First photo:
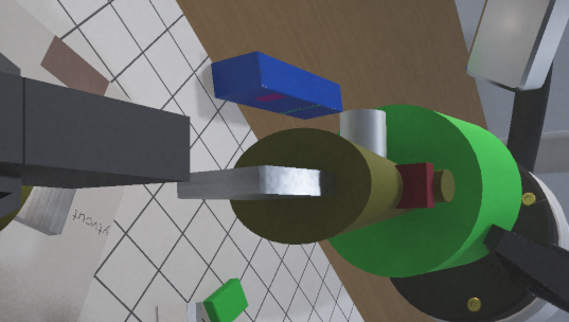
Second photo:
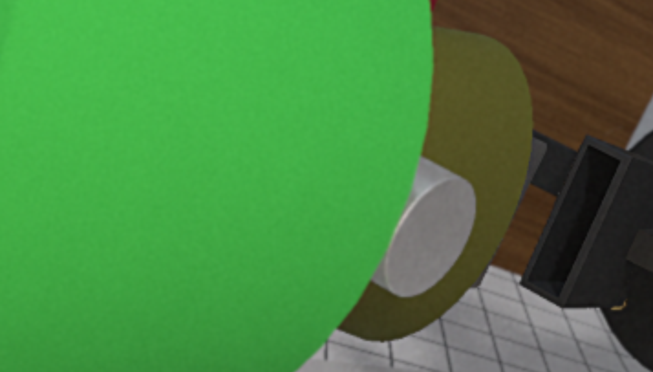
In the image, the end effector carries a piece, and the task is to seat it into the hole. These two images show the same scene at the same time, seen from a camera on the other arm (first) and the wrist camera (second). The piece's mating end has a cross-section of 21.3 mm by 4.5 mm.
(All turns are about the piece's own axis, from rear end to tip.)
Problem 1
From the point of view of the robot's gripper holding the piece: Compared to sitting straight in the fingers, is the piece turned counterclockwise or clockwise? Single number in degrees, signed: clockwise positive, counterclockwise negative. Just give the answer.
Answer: +26
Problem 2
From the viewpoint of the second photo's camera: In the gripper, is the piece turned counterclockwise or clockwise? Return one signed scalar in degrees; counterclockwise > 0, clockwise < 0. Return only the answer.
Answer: -26
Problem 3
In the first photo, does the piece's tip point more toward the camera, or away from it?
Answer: Toward
